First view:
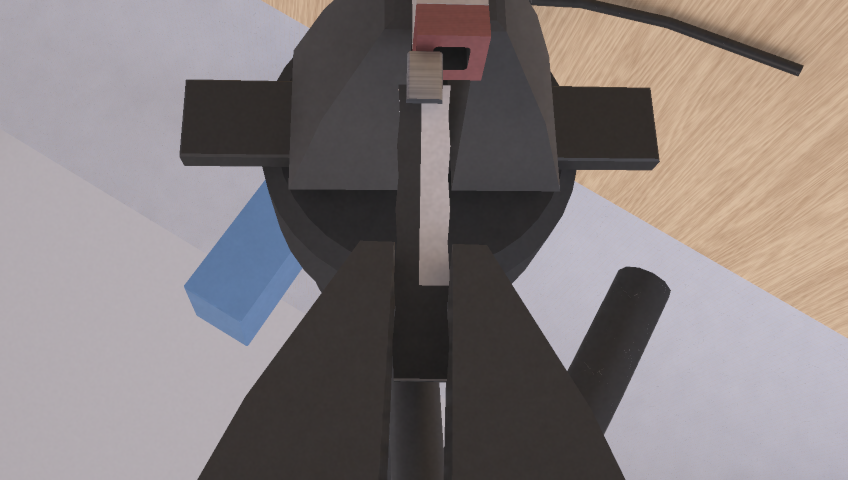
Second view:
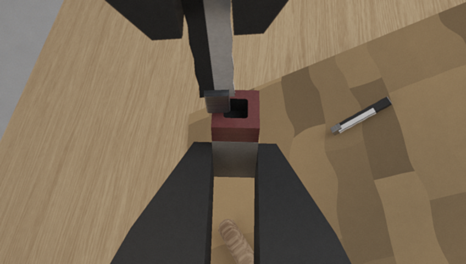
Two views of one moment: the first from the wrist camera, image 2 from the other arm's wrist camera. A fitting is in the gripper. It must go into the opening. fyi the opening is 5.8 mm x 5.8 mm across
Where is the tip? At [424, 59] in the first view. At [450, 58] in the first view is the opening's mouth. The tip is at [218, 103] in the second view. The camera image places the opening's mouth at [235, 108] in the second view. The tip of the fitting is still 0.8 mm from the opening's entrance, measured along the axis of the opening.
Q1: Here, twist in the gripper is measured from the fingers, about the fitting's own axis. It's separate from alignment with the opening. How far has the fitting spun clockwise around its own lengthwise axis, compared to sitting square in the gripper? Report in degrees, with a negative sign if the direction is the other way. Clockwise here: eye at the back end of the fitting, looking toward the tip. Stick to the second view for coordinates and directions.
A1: 0

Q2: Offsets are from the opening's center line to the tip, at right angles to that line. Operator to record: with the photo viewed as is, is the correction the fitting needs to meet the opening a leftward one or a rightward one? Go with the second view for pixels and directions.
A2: Rightward

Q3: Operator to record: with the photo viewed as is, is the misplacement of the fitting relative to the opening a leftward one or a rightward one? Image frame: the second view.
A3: Leftward

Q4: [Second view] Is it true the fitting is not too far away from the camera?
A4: No

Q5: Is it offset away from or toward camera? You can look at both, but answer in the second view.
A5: Away

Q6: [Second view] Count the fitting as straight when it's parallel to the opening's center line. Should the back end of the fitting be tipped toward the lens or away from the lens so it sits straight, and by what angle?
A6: Away from the lens, 9°

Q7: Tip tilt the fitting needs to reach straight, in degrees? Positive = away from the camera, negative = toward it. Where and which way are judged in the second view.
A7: -9°

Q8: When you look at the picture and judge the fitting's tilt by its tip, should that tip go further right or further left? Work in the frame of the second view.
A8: The tip should go further left.

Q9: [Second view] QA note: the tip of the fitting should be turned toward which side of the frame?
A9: Left

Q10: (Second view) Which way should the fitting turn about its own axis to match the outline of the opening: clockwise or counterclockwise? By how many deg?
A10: Clockwise, 3°
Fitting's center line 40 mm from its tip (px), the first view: [421, 316]
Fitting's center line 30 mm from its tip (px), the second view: [208, 17]
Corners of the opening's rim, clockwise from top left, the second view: [224, 98], [248, 98], [248, 118], [223, 117]
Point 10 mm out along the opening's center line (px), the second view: [236, 80]
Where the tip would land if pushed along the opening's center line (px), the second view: [218, 105]
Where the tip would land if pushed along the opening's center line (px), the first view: [424, 55]

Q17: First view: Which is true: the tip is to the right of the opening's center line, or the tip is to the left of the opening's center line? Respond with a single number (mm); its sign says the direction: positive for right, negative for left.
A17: -4.0

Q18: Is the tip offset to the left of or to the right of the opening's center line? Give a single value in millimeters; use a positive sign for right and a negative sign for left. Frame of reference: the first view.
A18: -4.0

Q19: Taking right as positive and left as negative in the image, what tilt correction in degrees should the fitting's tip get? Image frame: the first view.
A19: -3°

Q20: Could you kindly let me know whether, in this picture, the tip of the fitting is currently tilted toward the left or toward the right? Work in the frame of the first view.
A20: The tip is tilted toward the right.
